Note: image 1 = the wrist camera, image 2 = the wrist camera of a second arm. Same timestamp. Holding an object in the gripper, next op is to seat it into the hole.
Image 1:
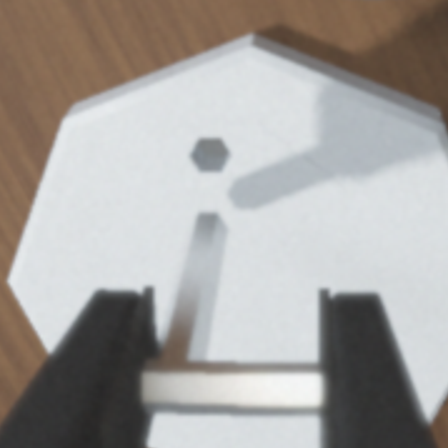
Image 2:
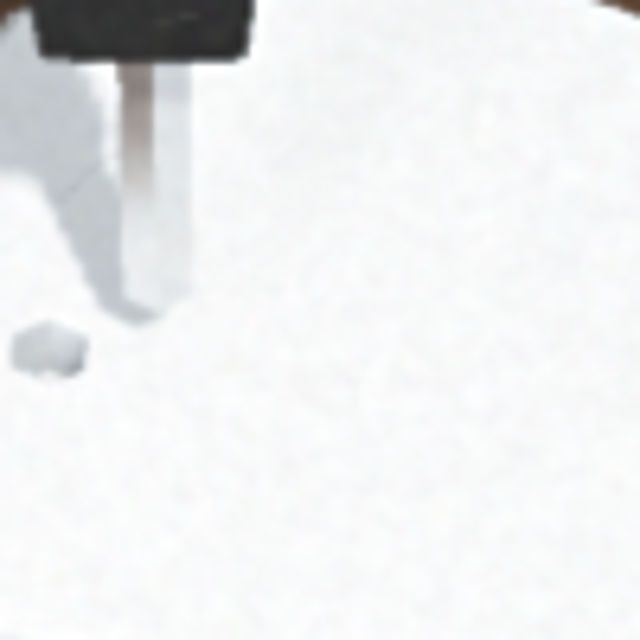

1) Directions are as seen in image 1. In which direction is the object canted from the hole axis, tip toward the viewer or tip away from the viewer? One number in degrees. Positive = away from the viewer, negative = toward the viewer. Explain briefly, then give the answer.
If it were straight, the object would be seen about 27° from end-on
It's seen about 24° from end-on
Its tail end leans 27 - 24 = 3° toward the viewer, so its tip points away from the viewer
So: 3
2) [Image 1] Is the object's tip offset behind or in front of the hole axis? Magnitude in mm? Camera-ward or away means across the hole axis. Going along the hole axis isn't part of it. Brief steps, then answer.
Image 1: tip at (208, 227), hole at (211, 156)
Image 2: tip at (160, 284), hole at (49, 348)
Let g be the gap along the axis, d the offset away from image 1's camera, and s the offset to the right in image 1
s ≈ 2.1 mm
In image 1 it looks 10.0 mm out along the axis: 0.39 g + 0.92 d - 0.02 s = 10.0
In image 2 it looks 4.7 mm out along the axis: 0.61 g - 0.22 d + 0.76 s = 4.7
Solving: g = 7.8 mm, d = 7.6 mm
So: 7.6 mm behind
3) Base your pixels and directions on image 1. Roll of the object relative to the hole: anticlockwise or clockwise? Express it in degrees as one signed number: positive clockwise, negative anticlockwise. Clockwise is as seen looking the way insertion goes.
0
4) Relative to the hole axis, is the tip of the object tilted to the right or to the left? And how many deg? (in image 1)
0°
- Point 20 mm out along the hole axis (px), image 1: (195, 213)
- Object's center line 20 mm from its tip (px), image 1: (195, 289)
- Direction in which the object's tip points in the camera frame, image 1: [0.00, -0.21, 0.98]
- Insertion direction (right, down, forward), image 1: [0.02, -0.26, 0.96]
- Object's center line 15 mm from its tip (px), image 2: (156, 147)
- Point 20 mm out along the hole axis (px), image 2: (53, 173)
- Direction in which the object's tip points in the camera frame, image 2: [0.00, 0.74, 0.68]
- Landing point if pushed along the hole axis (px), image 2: (156, 350)
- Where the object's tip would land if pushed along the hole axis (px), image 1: (213, 204)
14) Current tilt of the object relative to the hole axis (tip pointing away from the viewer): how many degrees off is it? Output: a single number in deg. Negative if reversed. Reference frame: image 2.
-1
